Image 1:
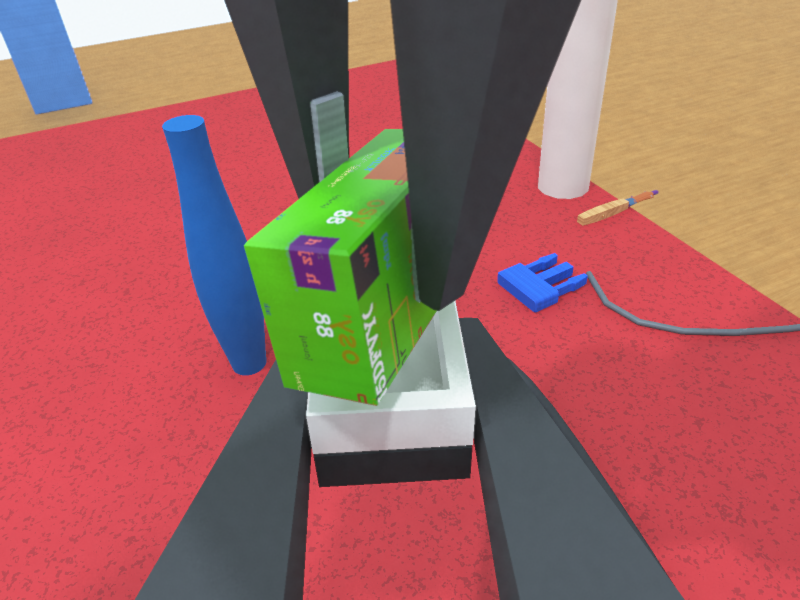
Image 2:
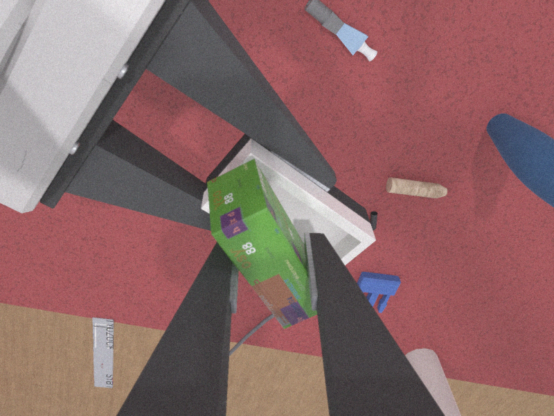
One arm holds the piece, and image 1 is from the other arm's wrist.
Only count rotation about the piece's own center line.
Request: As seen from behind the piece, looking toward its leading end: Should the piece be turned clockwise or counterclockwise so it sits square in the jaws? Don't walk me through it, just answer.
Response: clockwise
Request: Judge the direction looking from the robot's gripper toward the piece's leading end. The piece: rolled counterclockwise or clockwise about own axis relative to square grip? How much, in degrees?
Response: counterclockwise, 24 degrees
